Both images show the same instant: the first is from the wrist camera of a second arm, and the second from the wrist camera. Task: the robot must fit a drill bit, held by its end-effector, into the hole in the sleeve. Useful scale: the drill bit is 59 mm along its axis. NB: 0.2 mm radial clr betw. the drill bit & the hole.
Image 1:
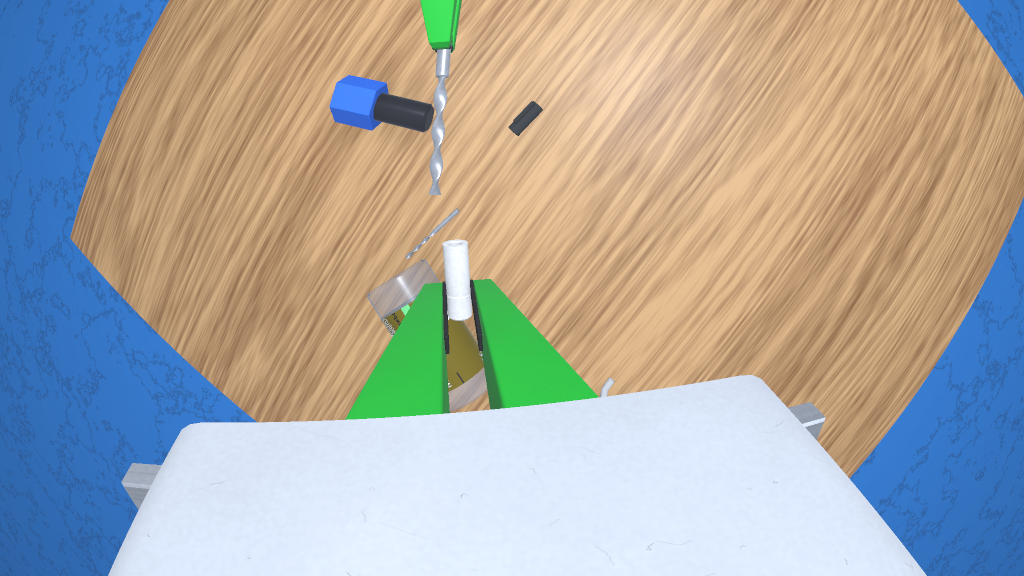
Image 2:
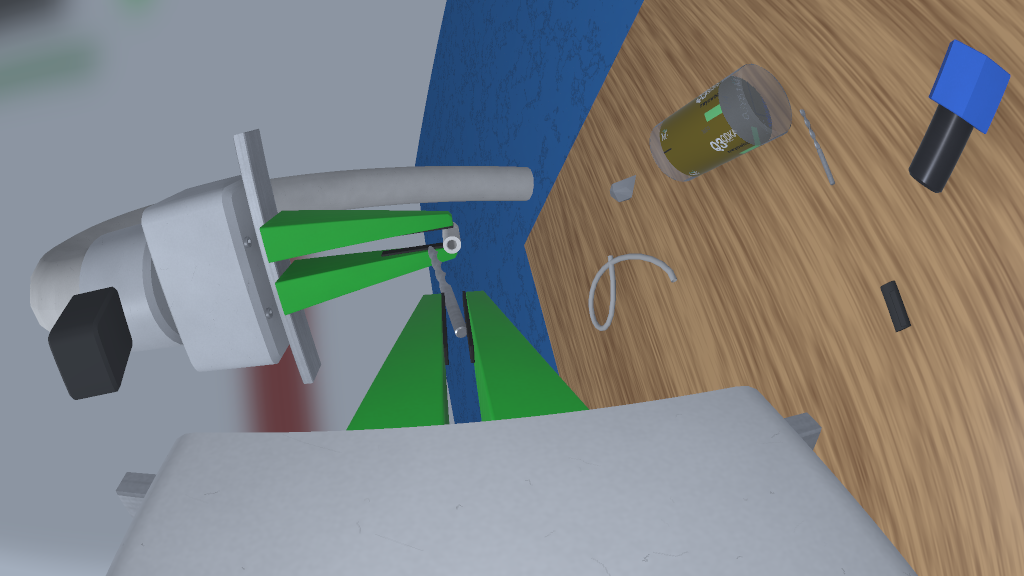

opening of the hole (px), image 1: [455, 243]
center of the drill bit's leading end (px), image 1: [434, 194]
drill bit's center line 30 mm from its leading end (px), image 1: [441, 85]
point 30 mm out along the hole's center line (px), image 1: [449, 141]
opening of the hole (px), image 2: [452, 245]
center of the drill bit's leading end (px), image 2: [431, 249]
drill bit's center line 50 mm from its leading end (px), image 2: [456, 316]
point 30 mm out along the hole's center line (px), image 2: [454, 270]
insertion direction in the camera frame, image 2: [-0.15, -0.39, 0.91]
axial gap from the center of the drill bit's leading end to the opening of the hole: 16.4 mm
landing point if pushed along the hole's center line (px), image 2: [432, 237]
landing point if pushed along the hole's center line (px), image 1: [438, 251]
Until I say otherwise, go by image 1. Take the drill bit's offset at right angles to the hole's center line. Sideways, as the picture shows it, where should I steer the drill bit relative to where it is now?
Further right
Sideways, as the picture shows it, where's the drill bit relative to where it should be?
Too far left
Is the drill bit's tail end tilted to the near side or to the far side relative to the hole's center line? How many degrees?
far side, 7°
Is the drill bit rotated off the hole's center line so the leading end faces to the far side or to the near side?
near side
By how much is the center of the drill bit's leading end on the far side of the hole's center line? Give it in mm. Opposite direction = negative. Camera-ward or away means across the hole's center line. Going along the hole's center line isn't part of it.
-7.6
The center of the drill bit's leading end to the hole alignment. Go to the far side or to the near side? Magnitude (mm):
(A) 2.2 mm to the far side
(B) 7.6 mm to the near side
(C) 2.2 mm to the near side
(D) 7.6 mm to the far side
D
